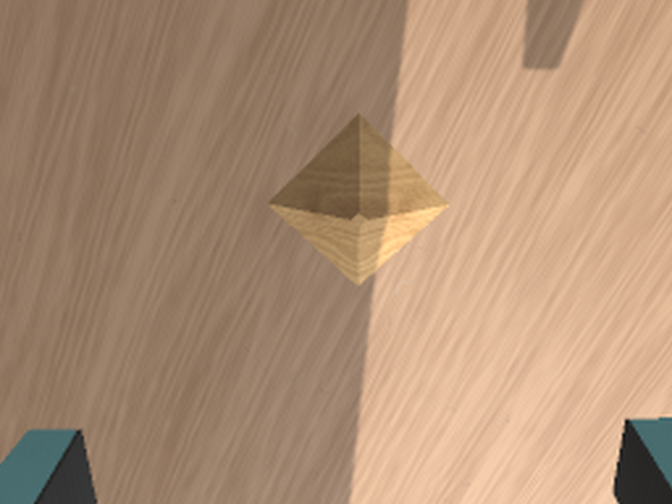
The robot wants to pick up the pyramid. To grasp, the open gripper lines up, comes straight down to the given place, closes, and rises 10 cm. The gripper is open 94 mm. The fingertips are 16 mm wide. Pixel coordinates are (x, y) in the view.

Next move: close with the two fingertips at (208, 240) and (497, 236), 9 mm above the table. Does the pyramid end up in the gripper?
No
